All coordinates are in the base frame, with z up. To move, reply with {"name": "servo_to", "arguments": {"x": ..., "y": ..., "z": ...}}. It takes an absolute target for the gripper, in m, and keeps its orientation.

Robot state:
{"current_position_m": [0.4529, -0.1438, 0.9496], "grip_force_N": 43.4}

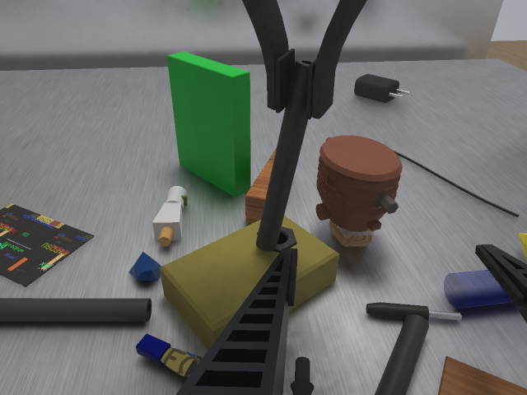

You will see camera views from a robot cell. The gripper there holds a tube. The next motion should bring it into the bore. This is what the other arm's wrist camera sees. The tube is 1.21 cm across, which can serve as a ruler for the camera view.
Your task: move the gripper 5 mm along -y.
{"name": "servo_to", "arguments": {"x": 0.4529, "y": -0.1488, "z": 0.9496}}

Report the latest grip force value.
43.4 N
